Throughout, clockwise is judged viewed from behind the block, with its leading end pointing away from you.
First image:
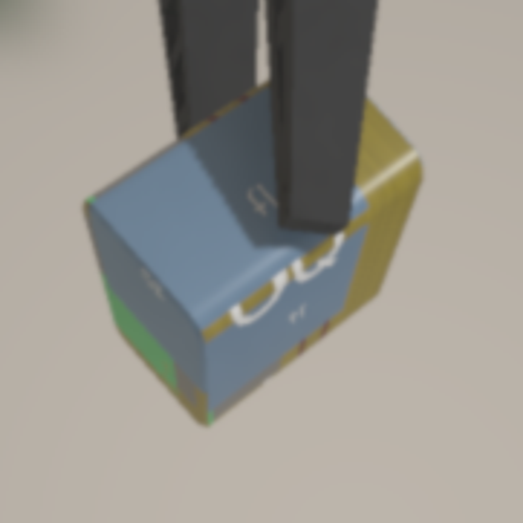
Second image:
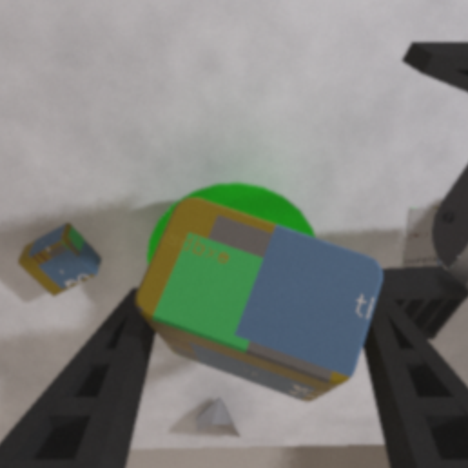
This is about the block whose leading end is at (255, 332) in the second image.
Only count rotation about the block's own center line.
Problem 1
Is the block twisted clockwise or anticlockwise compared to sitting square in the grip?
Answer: Clockwise
